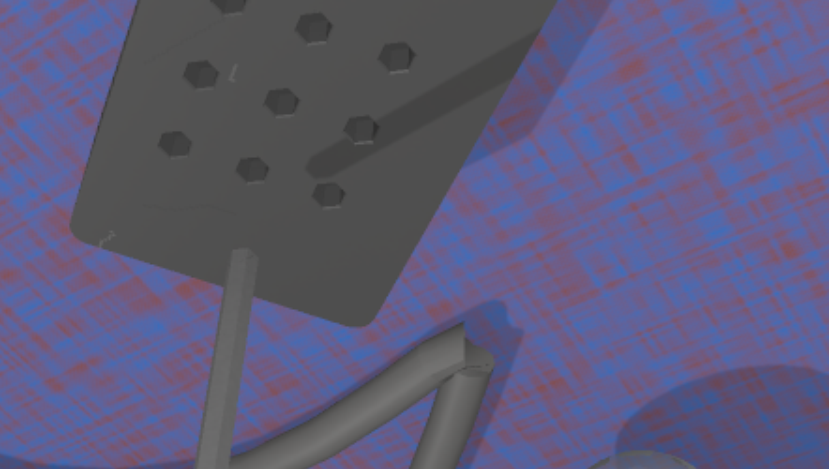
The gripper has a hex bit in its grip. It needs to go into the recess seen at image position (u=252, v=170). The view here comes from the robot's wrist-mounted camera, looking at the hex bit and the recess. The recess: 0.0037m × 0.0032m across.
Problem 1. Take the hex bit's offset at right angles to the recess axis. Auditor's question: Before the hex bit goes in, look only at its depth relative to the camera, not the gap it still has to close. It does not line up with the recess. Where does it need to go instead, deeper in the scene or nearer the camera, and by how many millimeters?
Nearer the camera, 4.9 mm
